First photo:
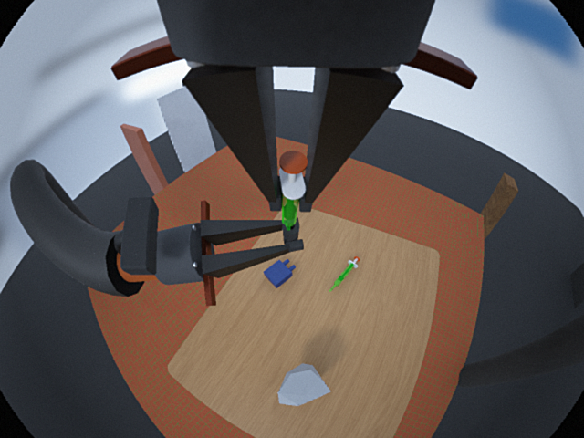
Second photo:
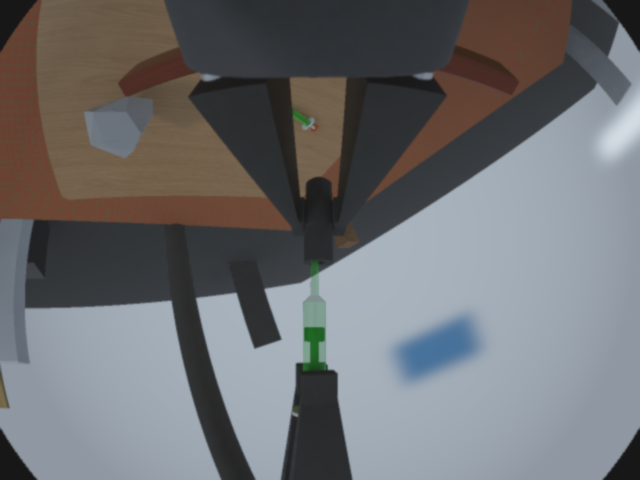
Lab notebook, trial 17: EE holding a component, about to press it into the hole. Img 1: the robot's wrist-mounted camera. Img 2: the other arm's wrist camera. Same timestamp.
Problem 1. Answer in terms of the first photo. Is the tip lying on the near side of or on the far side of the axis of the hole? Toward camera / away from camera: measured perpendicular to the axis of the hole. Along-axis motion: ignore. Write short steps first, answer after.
The first photo: tip at [288, 228], hole at [291, 226]
The second photo: tip at [315, 261], hole at [318, 262]
Let g be the gap along the axis, d the offset away from the first photo's camera, and s the offset to the right in the first photo
s ≈ -2.1 mm
In the first photo it looks -2.0 mm out along the axis: 0.35 g + 0.94 d + 0.02 s = -2.0
In the second photo it looks -0.4 mm out along the axis: 0.97 g + 0.04 d + 0.22 s = -0.4
Solving: g = 0.2 mm, d = -2.1 mm
Answer: Near side
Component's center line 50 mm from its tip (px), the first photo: [290, 199]
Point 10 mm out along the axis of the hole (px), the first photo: [291, 221]
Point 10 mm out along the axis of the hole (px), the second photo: [318, 284]
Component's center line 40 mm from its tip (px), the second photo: [314, 350]
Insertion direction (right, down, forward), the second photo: [0.00, -0.95, 0.32]
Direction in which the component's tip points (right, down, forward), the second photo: [0.00, -0.96, 0.29]
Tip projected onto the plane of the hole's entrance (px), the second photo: [315, 261]
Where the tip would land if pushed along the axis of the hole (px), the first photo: [288, 228]
